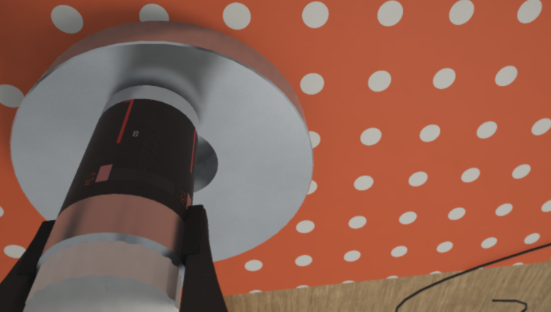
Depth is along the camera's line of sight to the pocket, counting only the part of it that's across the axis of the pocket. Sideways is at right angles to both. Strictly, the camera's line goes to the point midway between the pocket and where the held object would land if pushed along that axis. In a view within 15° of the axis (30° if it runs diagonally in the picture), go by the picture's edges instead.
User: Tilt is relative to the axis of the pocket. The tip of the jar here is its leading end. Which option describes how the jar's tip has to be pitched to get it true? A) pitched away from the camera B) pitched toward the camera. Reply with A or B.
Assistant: A
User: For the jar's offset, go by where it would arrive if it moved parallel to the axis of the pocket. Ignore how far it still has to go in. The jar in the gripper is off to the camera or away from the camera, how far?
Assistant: To the camera, 24.9 mm.
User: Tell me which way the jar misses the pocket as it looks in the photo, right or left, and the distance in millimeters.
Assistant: Left, 15.0 millimeters
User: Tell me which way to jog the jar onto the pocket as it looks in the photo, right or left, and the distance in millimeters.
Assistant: Right, 15.0 millimeters
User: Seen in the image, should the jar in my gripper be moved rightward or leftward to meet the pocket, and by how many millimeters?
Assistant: Rightward, 15.0 mm
